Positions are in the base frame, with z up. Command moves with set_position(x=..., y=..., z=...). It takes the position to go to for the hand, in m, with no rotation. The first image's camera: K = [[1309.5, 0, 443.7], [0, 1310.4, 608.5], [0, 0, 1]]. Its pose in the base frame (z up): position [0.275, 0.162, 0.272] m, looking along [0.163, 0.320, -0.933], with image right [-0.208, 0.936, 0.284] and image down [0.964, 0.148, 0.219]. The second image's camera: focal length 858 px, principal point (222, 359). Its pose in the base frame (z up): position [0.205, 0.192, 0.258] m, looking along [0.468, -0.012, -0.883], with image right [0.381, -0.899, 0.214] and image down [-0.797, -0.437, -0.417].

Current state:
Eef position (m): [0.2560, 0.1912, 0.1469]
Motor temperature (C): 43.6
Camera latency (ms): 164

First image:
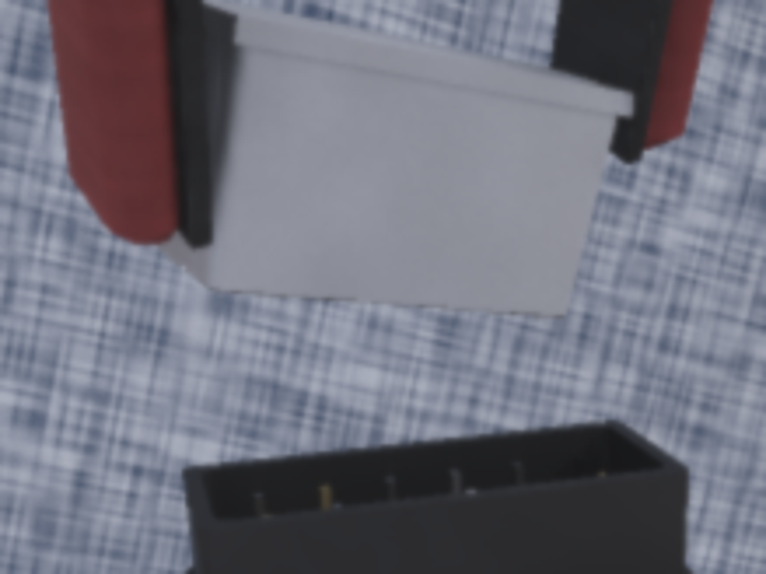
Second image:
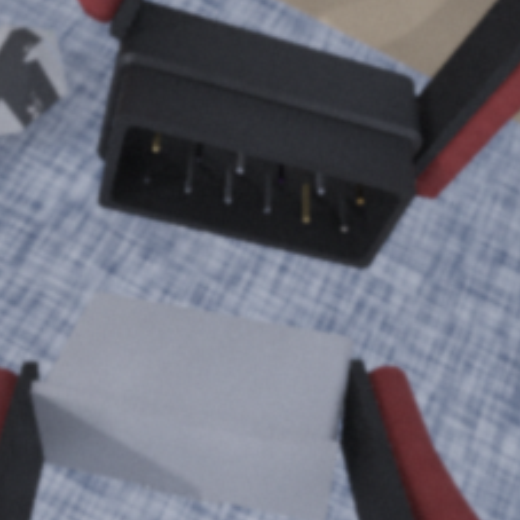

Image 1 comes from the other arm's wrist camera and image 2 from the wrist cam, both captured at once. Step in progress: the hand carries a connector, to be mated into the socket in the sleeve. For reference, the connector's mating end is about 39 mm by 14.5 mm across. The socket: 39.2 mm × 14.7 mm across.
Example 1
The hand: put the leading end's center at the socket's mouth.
set_position(x=0.2713, y=0.1962, z=0.1629)

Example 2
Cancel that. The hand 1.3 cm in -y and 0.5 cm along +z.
set_position(x=0.2560, y=0.1782, z=0.1519)

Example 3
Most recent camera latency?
164 ms
